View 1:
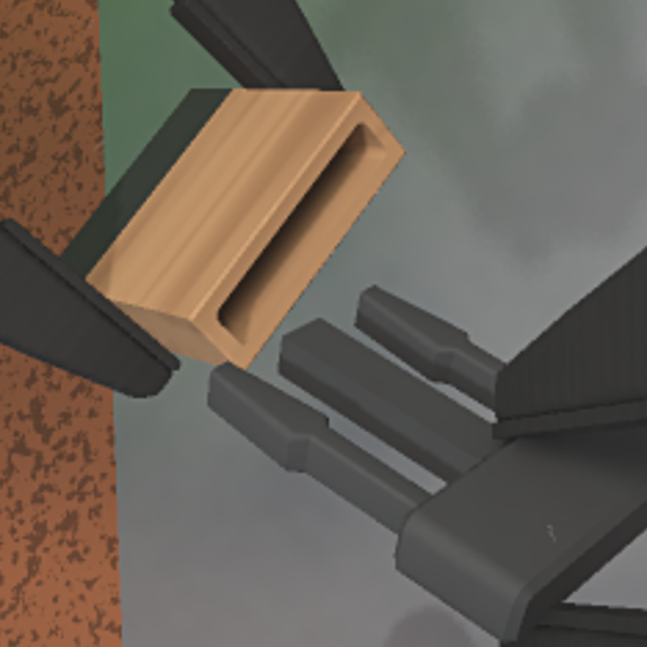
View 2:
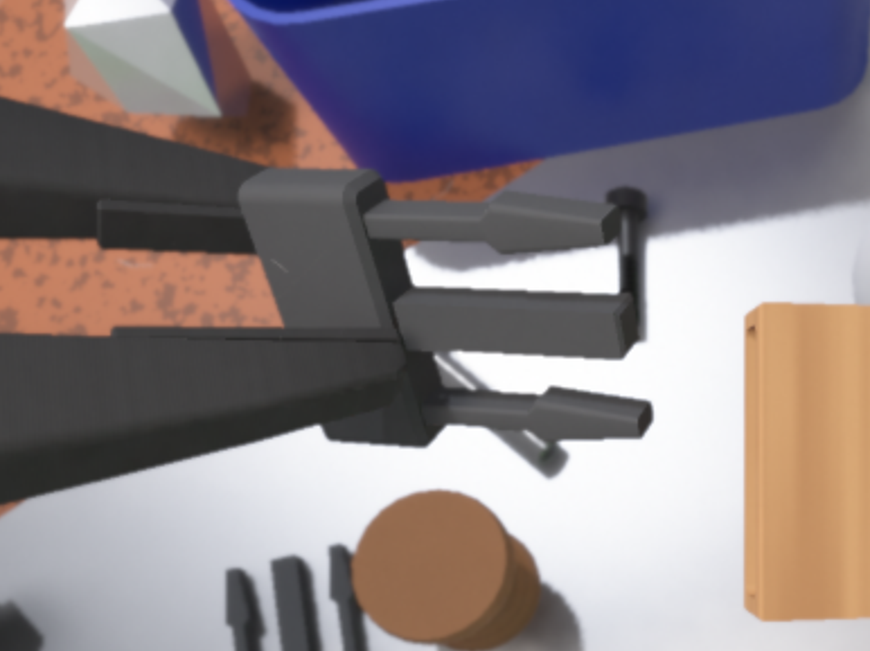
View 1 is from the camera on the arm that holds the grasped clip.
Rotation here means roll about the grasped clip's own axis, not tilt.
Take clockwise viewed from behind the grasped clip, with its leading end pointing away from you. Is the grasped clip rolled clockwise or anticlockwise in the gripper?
anticlockwise

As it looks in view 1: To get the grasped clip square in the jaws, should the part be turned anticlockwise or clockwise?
clockwise
